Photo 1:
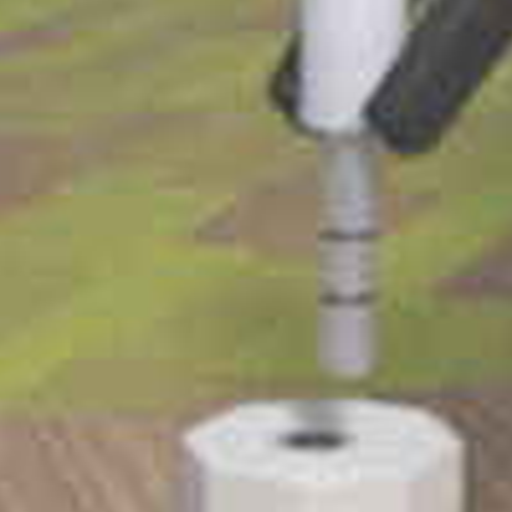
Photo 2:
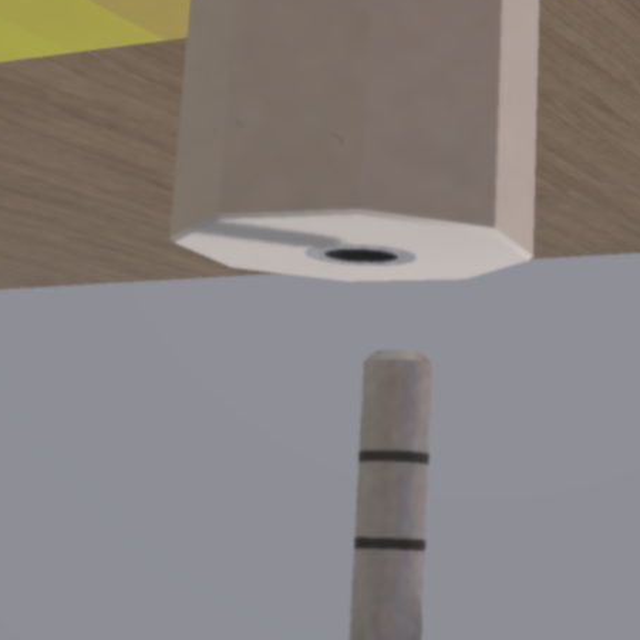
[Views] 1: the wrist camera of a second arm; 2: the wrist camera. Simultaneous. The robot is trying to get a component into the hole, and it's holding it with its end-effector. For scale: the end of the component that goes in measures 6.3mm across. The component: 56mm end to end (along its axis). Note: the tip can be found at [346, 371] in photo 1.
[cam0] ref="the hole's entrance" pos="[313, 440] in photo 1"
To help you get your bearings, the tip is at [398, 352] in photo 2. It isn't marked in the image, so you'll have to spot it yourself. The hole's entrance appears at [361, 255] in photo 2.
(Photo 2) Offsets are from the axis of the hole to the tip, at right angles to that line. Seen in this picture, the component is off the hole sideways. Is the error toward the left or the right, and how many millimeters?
Toward the right, 4 mm
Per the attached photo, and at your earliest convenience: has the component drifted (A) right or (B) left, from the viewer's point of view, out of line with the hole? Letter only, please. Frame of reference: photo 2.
A
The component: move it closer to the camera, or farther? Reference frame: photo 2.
Farther
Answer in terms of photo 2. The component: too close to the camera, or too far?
Too close
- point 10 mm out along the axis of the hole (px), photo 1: [314, 361]
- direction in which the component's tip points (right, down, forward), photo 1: [0.06, 0.92, 0.39]
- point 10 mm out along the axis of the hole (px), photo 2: [355, 361]
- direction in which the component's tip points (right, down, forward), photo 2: [0.03, -0.96, 0.28]
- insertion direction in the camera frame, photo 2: [0.03, -0.96, 0.28]
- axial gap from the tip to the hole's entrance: 9 mm
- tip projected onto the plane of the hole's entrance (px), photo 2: [403, 253]
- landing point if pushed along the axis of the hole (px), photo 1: [345, 445]
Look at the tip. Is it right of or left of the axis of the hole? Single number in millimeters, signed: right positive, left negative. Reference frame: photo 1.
4
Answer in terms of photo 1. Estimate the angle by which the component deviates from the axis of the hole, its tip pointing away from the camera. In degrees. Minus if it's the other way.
0
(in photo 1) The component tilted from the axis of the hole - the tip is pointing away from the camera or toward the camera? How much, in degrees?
0 degrees
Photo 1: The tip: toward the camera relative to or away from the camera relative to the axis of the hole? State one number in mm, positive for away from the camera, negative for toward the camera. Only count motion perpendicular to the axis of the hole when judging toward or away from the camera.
-2
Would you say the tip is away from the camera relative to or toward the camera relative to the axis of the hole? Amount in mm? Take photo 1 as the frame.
toward, 2 mm
